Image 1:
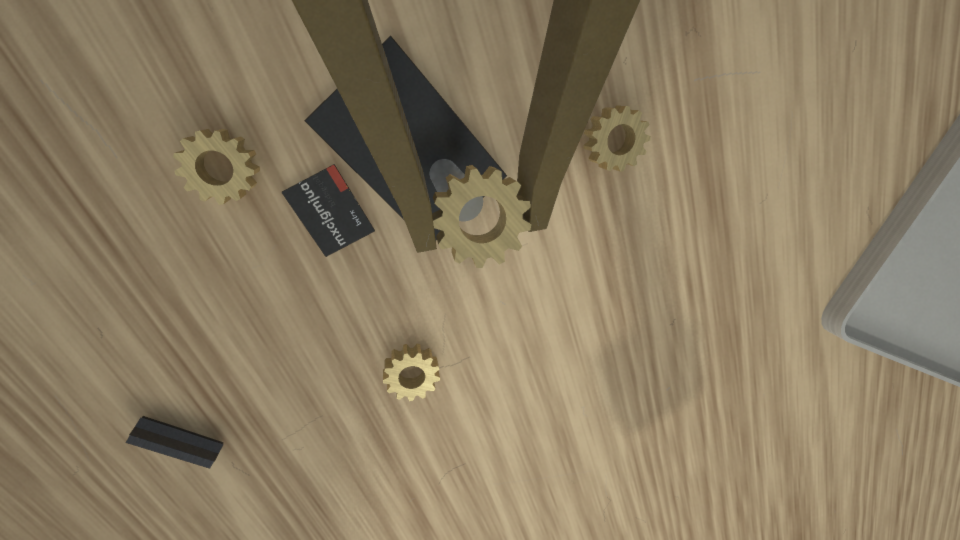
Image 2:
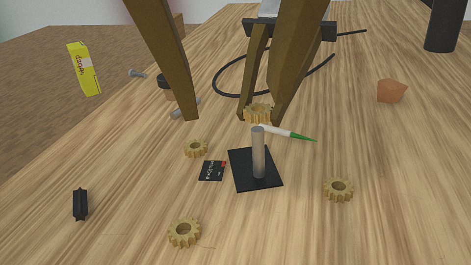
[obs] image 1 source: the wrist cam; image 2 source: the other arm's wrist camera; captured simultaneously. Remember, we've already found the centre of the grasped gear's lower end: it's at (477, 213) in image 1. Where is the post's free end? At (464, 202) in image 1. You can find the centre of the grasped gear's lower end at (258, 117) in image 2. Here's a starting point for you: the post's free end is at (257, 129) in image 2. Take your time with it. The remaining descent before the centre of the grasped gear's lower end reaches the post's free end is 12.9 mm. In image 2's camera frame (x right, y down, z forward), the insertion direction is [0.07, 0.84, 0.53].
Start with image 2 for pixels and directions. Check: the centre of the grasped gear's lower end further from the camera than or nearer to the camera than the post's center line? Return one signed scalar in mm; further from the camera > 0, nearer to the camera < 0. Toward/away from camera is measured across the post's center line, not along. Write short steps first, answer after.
Image 2: leading end at (258, 117), post at (257, 129)
Image 1: leading end at (477, 213), post at (464, 202)
Let g be the gap along the axis, d the offset away from image 2's camera, and s the offset to the right in image 2
s ≈ 1.5 mm
In image 2 it looks 10.4 mm out along the axis: 0.85 g + 0.53 d = 10.4
In image 1 it looks 4.7 mm out along the axis: 0.27 g - 0.96 d + 0.07 s = 4.7
Solving: g = 12.9 mm, d = -1.1 mm
So: -1.1
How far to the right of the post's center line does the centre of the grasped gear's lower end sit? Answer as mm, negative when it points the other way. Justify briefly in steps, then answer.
Leading end at (258, 117), post at (257, 129)
Gap along the axis ≈ 12.9 mm
Pushed straight on, it lands at (259, 129)
Its miss has a component of 1.6 px to the right
Scale that way ≈ 1.08 px/mm
Offset = 1.6 / 1.08 = 1.5 mm
So: +1.5
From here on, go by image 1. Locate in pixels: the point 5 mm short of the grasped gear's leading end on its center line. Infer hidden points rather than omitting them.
(480, 216)
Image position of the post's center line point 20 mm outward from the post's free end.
(475, 219)
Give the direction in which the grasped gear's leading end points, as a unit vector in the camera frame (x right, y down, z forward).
[-0.16, -0.32, 0.93]
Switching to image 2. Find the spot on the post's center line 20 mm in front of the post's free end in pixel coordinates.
(256, 110)
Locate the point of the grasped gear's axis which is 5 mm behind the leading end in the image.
(258, 112)
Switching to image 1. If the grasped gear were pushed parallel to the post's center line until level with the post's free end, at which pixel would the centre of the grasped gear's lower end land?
(470, 203)
